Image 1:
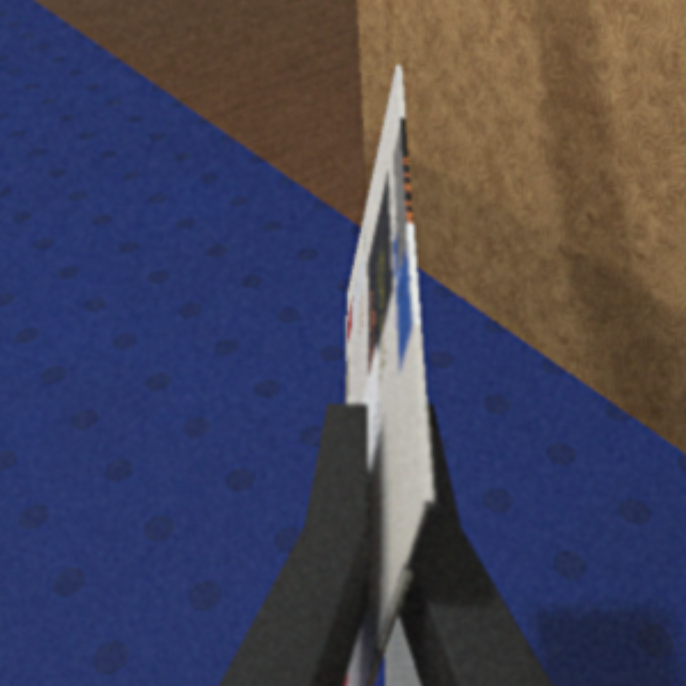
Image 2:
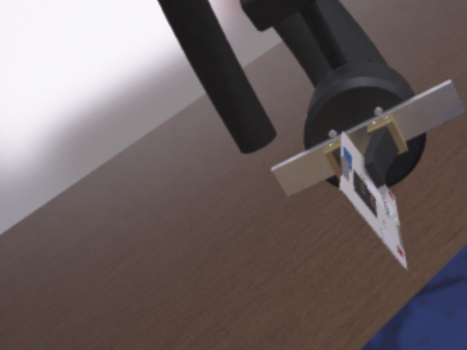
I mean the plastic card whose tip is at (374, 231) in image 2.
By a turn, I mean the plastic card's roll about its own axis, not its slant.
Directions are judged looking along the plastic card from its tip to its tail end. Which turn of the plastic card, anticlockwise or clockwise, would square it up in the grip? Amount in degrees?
Clockwise, 9 degrees

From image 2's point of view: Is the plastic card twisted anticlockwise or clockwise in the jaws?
Anticlockwise

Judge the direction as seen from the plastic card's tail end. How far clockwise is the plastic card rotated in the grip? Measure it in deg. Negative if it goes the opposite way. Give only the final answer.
9

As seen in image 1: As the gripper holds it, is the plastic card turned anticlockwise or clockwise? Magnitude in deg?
Clockwise, 9 degrees
